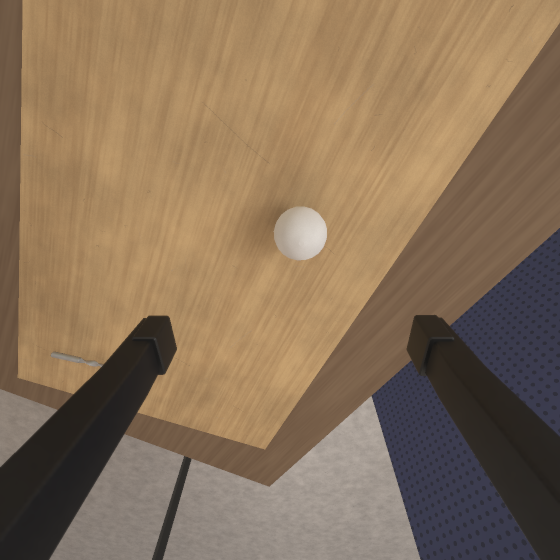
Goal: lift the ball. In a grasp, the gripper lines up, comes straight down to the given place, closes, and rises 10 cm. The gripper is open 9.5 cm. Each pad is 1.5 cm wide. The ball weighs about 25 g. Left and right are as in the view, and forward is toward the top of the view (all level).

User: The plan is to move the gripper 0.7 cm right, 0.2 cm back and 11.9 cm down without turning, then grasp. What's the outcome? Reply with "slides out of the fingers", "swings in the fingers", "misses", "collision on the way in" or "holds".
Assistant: slides out of the fingers

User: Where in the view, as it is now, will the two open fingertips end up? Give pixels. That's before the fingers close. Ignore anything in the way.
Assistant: (237, 236) and (362, 235)

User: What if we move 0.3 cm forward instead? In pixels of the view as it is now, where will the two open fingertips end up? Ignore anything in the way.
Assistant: (172, 327) and (411, 327)

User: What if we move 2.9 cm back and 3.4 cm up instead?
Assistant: (155, 459) and (427, 463)

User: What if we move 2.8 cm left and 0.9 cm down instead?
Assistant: (118, 318) and (336, 318)

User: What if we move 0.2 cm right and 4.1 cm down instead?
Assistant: (203, 284) and (384, 282)
